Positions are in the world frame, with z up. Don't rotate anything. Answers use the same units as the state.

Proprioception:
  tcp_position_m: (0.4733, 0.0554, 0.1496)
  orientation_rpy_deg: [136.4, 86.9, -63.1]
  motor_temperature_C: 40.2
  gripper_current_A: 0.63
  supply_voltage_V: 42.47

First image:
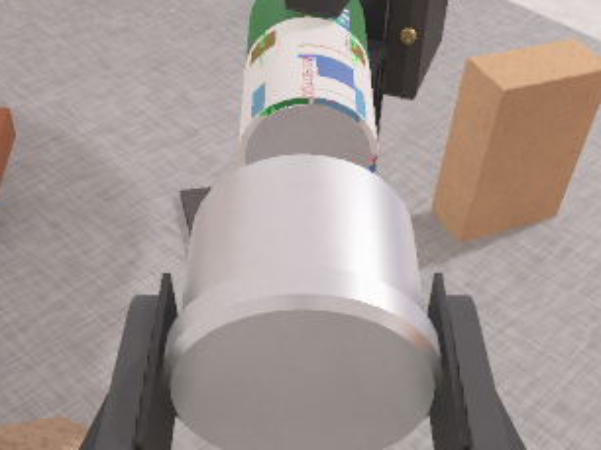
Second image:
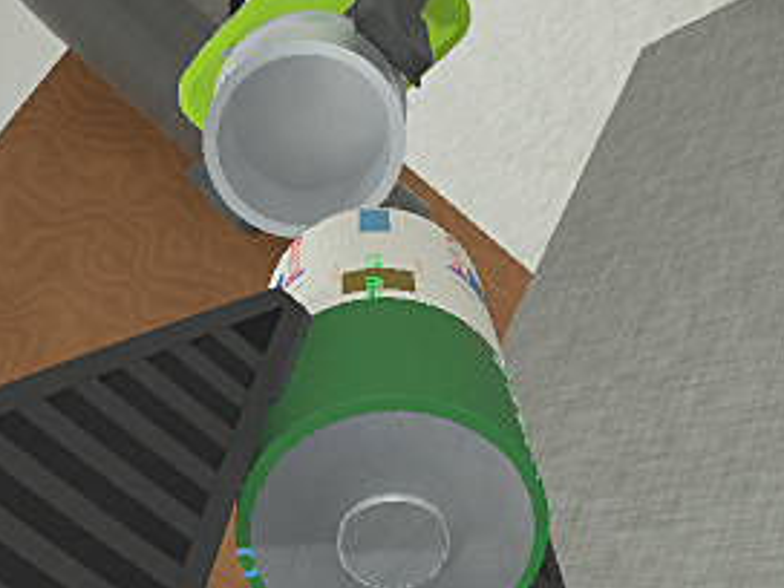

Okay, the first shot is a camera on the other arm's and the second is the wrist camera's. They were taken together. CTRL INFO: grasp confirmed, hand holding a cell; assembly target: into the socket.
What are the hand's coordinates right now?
(0.4733, 0.0554, 0.1496)
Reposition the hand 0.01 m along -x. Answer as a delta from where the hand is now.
(-0.0100, 0.0000, 0.0000)
